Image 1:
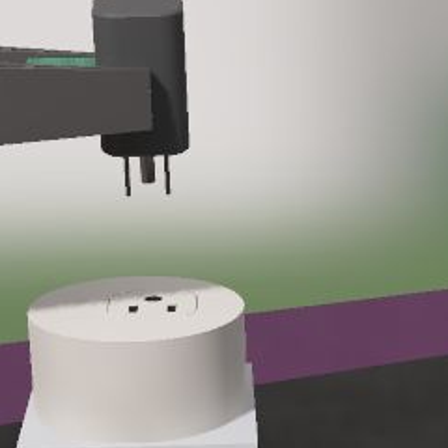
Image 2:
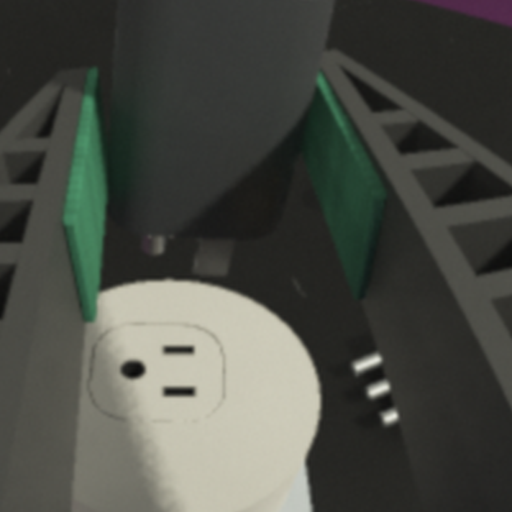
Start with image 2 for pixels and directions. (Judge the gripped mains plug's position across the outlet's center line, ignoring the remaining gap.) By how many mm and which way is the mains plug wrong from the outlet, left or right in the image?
4 mm right

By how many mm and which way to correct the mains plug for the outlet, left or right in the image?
4 mm left

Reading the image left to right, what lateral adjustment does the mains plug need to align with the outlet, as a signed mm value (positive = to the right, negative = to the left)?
-4 mm

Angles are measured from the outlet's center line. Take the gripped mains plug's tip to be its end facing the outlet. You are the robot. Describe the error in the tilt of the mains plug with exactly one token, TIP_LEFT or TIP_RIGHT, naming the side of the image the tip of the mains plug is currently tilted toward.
TIP_LEFT

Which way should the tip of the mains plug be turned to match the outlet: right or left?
Right
